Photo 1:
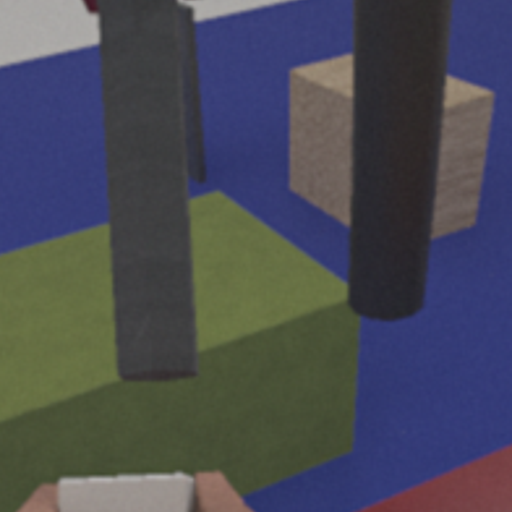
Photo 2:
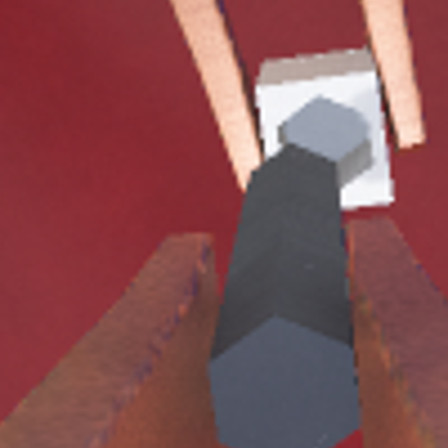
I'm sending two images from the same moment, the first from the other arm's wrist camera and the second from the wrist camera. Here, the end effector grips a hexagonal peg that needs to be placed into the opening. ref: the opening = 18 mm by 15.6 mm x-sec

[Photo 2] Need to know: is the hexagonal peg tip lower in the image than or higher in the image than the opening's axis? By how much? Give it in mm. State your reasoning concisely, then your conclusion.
Tip at (296,191), opening at (325,145)
Gap along the axis ≈ 18.5 mm
Pushed straight in, it lands at (298,165)
Its miss has a component of 19.0 px down in the image
Scale that way ≈ 5.71 px/mm
Offset = 19.0 / 5.71 = 3.3 mm
=> Lower, 3.3 mm
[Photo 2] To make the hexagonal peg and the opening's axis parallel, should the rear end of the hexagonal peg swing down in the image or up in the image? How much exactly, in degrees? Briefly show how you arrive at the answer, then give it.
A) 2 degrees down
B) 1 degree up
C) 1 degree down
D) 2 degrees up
Tip at (296,191)
50 mm back along its center line: (291,275)
If it were straight, that would be at (288,288)
The difference has a component of 12.2 px up in the image
At about 7.7 px/mm, that's 12.2 / 7.7 = 1.6 mm
Its rear end leans asin(1.6 / 50) = 2° that way, so its tip points down in the image
=> A
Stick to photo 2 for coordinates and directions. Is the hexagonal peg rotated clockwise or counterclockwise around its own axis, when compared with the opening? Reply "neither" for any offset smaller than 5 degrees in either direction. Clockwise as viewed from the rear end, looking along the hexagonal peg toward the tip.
neither
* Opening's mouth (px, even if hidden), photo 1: (132,479)
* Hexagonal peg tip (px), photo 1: (159,376)
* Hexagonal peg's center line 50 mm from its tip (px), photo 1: (143,103)
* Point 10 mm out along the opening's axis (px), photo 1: (130,423)
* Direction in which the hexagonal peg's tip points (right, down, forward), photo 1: [0.06, 1.00, -0.04]
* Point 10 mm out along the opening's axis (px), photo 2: (325,158)
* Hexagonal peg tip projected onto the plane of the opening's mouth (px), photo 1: (163,478)
